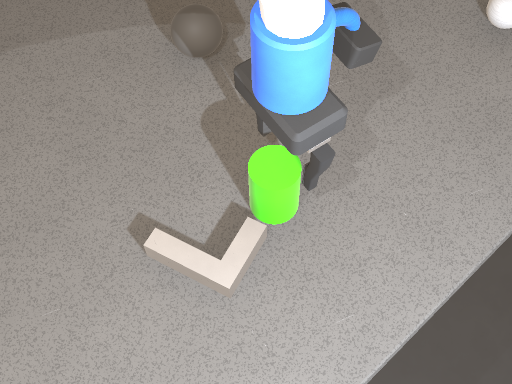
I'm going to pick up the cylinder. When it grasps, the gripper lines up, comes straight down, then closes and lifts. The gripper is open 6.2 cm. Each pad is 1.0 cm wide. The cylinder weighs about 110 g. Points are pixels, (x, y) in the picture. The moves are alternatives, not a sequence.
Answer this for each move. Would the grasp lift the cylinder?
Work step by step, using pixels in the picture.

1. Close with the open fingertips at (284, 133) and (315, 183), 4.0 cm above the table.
Way in: clear.
Between the pads: nothing. They close 0.5 cm to the side of it.
Answer: No.

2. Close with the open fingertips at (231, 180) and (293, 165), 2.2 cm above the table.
Way in: clear.
The fingers overlap it by 4.4 cm from their tips.
They meet a corner or a slope.
That's too steep for friction to hold.
Answer: No.

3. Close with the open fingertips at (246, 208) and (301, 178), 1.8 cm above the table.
Way in: clear.
The fingers overlap it by 4.8 cm from their tips.
Width at the pads: 4.7 cm
Once gripped, the pads press on it head-on.
Weight: about 110 g
Center of mass: (274, 185), 0.0 cm horizontally from the middle of where it's gripped
The pads can hold that.
Answer: Yes.
